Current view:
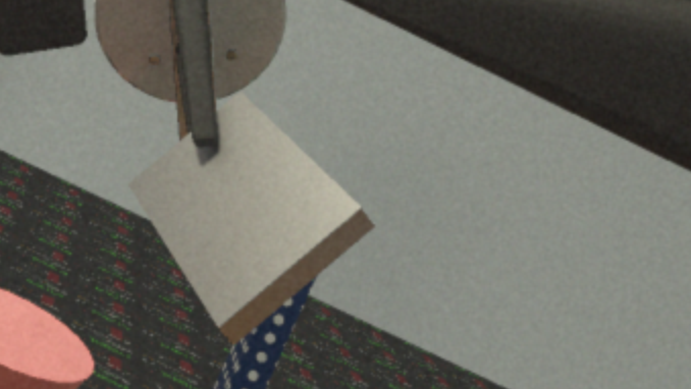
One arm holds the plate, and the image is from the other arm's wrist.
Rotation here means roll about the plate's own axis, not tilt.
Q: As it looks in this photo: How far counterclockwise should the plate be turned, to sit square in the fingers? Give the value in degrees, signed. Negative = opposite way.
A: -31

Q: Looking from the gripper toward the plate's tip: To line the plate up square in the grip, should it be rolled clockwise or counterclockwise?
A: Counterclockwise

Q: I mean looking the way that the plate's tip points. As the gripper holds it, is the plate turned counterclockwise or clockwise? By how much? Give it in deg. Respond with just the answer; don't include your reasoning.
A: 31° clockwise
